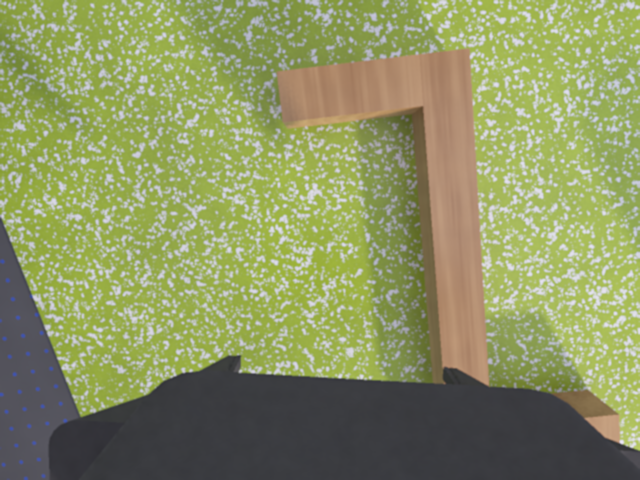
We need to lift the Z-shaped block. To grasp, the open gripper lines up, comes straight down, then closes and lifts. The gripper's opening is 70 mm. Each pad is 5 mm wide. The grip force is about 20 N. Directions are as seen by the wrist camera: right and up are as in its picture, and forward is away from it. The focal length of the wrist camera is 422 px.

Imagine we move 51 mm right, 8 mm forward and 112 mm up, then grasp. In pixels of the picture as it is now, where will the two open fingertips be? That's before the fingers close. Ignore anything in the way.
(384, 49) and (574, 60)

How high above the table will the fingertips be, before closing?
16 mm

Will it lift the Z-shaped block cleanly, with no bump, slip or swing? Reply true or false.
false

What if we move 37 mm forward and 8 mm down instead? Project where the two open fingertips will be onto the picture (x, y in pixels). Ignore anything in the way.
(257, 354) and (417, 363)

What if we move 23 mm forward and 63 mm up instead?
(252, 188) and (425, 198)

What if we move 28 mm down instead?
(241, 442) and (442, 453)

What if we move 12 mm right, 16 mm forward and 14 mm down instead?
(280, 386) and (461, 396)

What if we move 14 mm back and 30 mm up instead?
(232, 279) and (455, 292)

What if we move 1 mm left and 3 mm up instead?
(238, 353) and (439, 364)

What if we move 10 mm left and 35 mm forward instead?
(234, 336) and (396, 345)
